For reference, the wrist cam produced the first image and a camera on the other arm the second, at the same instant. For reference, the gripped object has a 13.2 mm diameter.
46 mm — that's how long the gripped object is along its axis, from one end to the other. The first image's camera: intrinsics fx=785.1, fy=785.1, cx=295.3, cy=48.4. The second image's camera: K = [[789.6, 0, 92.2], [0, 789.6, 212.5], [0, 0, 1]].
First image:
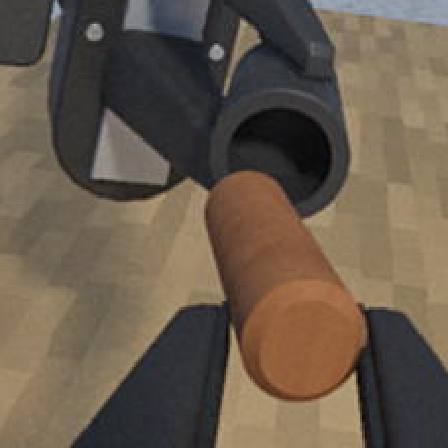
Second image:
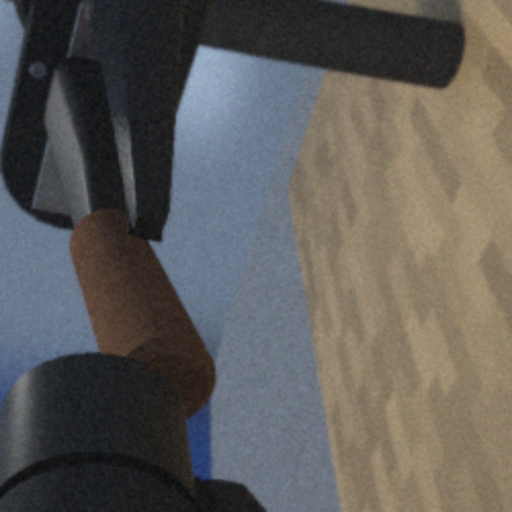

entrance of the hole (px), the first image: [279, 157]
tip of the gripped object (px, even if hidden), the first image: [244, 209]
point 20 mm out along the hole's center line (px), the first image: [275, 210]
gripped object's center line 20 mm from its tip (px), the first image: [265, 256]
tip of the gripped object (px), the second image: [167, 390]
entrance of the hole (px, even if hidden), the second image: [92, 419]
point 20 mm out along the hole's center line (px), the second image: [92, 314]
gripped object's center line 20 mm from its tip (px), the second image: [134, 310]
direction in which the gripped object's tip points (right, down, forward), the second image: [0.15, 0.37, -0.92]
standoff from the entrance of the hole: 1.7 mm
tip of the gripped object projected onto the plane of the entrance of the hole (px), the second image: [169, 400]
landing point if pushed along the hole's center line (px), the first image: [245, 205]

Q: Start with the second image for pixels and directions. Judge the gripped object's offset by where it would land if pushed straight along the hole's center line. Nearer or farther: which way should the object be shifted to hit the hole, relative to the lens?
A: Farther

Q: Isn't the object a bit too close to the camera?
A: Yes

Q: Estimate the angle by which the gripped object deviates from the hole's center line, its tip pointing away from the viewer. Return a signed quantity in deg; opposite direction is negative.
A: -10

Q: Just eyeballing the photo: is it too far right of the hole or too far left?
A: It's too far right.

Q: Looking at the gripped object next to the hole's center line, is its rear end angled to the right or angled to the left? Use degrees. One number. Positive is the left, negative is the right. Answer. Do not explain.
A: +9

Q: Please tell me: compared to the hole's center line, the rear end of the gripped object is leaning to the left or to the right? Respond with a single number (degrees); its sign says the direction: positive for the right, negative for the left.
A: -9
